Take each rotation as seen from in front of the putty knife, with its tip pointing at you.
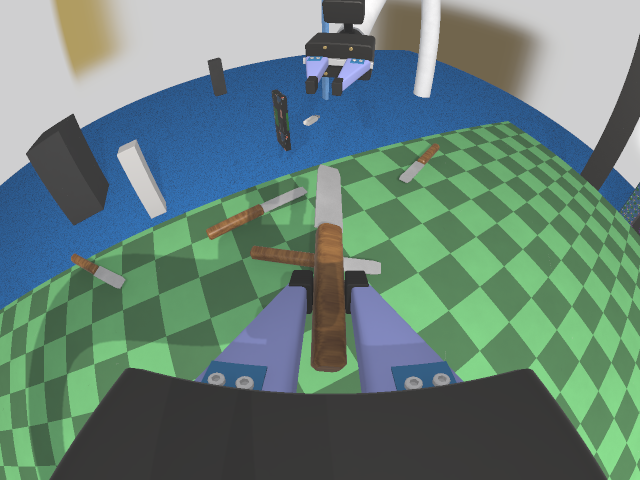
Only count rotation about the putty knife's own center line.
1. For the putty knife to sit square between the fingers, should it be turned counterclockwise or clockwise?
Clockwise
